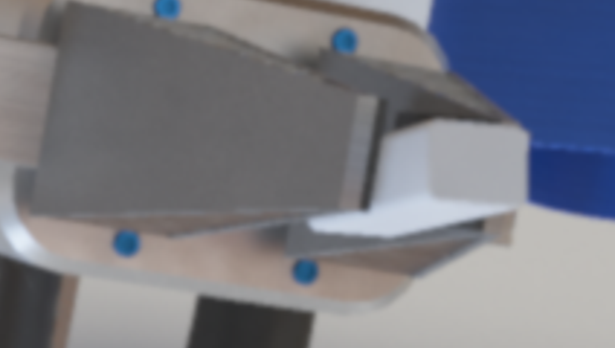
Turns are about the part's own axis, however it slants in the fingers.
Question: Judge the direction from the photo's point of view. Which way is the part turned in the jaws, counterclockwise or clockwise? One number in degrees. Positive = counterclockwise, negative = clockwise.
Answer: 4.7
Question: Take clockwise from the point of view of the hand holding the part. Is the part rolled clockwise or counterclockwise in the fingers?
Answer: clockwise
